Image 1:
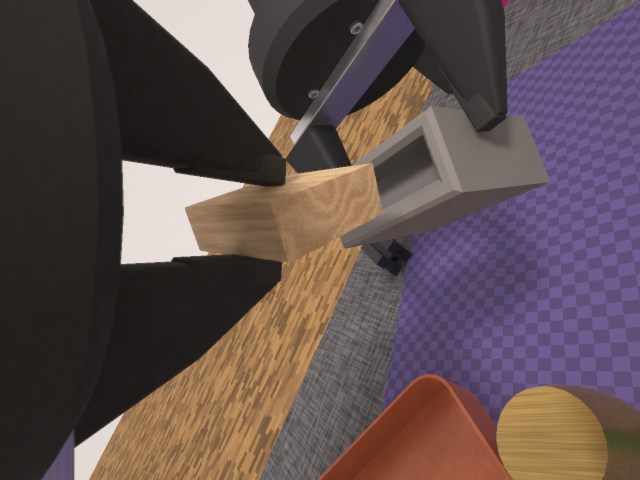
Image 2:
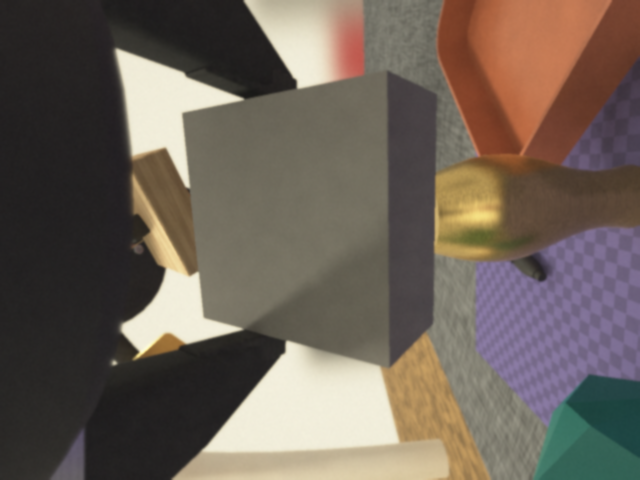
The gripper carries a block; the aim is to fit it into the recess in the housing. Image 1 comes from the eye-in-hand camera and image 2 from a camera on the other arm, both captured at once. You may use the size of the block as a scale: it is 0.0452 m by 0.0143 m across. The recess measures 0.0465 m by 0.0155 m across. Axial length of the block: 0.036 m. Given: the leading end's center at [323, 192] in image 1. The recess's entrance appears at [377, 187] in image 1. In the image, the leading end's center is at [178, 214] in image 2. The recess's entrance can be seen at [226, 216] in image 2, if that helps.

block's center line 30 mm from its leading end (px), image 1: [247, 224]
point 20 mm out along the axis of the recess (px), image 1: [335, 190]
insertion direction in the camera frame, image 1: [0.78, -0.16, 0.60]
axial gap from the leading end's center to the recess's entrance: 25 mm
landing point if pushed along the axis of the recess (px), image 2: [226, 216]
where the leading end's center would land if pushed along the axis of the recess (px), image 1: [378, 187]
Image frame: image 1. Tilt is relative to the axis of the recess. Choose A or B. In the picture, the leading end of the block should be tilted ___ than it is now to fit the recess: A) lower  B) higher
A
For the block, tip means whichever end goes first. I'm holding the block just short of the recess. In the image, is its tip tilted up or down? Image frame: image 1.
Up
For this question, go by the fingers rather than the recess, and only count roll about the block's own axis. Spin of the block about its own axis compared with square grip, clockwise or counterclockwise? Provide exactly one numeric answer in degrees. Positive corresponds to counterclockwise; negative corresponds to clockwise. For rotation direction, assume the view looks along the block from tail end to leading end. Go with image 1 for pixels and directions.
2
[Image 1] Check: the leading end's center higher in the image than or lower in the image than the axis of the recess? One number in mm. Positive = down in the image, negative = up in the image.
0
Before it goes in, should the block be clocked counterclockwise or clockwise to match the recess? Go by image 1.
counterclockwise
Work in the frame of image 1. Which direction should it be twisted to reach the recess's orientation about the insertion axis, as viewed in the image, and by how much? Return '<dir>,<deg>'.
counterclockwise,21
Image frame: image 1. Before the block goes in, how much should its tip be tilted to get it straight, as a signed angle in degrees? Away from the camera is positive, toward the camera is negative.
-5°
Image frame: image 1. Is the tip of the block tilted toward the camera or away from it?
away
